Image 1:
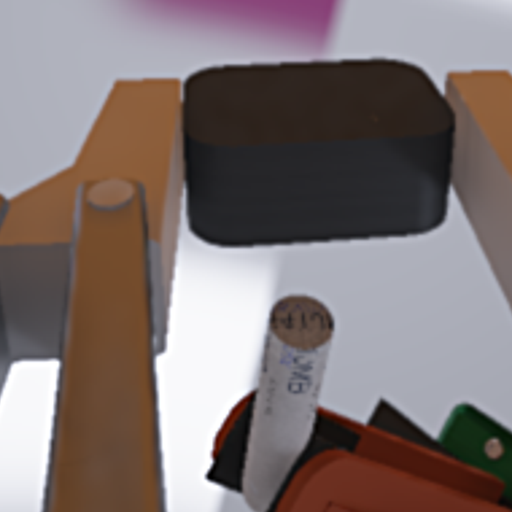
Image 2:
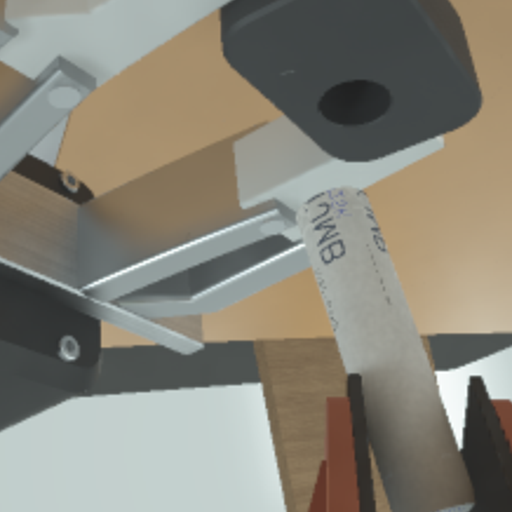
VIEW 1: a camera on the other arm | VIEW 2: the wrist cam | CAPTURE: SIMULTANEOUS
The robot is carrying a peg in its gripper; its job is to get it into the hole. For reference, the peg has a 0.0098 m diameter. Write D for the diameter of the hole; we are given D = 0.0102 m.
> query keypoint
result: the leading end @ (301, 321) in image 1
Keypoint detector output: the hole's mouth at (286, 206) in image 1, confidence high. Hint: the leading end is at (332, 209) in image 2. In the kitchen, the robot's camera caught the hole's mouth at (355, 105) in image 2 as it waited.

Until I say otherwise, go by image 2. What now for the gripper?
Tilt the peg's tail end 11° left, pivoting on its leading end. Shift the peg 5 mm right. Then push it straight in.
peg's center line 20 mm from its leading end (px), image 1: (285, 406)
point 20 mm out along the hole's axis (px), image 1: (285, 316)
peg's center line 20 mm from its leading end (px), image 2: (379, 343)
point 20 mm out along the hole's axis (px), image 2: (374, 223)
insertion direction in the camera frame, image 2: [-0.09, -0.95, 0.29]
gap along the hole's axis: 17 mm
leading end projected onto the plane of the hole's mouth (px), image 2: (319, 111)
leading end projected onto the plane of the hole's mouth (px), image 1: (302, 225)
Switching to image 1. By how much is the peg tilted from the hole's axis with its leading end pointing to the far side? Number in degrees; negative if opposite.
-8
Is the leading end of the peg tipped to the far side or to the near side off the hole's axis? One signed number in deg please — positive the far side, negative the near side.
-8
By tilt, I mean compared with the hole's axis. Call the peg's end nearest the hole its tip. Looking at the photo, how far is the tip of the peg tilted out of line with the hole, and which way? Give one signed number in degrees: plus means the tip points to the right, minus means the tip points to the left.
7°
